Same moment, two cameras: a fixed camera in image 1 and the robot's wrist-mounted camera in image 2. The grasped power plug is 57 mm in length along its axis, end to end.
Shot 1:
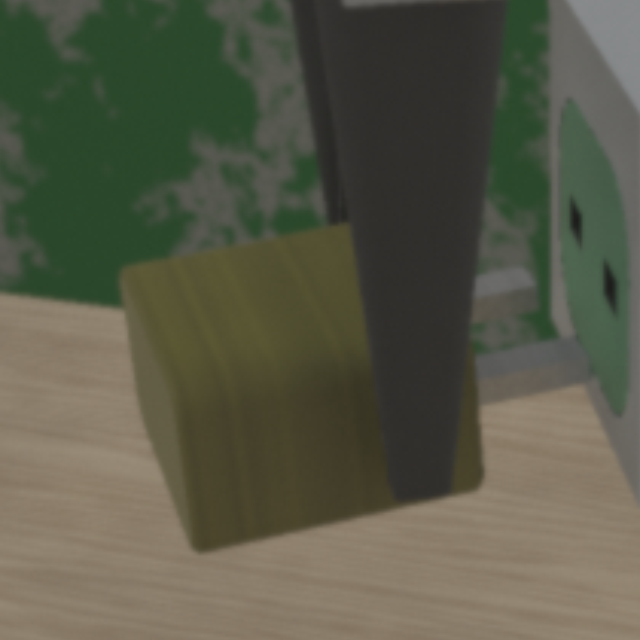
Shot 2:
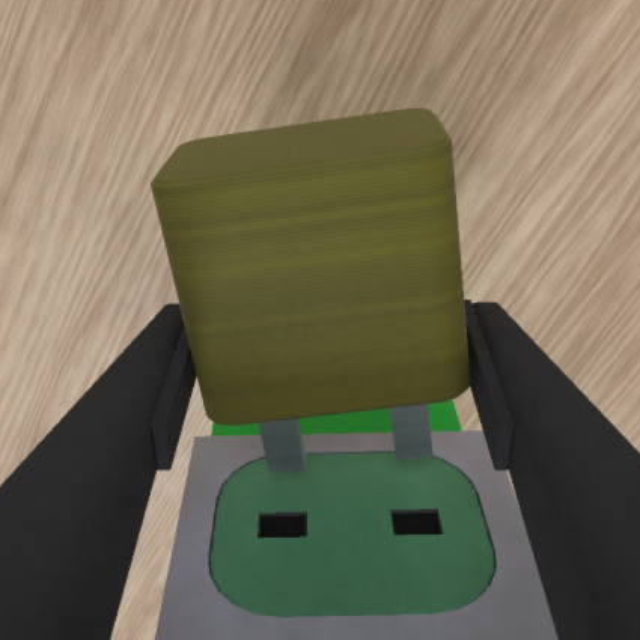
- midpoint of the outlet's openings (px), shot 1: [592, 253]
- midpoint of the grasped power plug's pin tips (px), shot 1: [558, 321]
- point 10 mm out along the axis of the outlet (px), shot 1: [520, 260]
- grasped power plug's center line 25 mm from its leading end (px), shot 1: [384, 358]
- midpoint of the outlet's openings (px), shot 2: [349, 523]
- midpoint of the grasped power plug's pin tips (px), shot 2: [350, 460]
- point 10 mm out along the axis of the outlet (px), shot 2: [349, 475]
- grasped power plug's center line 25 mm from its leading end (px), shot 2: [330, 333]
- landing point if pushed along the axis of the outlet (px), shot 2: [350, 480]
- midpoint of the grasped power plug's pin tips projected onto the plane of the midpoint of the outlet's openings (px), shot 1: [591, 318]

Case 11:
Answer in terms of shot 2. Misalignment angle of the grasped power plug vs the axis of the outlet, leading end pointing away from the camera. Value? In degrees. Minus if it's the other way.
-3

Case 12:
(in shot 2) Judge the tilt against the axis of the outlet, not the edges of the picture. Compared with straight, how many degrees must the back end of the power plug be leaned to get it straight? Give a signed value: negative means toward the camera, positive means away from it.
-3°

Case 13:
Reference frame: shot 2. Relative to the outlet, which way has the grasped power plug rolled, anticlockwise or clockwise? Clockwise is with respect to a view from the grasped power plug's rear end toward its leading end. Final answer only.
clockwise

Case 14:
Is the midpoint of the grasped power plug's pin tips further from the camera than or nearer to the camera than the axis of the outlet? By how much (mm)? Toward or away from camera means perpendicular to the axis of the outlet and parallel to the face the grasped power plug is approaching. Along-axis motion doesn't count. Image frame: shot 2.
10.2 mm further

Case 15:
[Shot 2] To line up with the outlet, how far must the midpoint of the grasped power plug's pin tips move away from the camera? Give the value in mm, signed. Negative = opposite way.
-10.2

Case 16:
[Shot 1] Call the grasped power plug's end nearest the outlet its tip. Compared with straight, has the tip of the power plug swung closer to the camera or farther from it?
farther

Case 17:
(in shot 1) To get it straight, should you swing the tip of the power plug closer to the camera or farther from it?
closer

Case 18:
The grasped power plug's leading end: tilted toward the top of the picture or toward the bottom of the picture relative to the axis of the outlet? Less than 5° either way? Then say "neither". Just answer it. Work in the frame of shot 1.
up
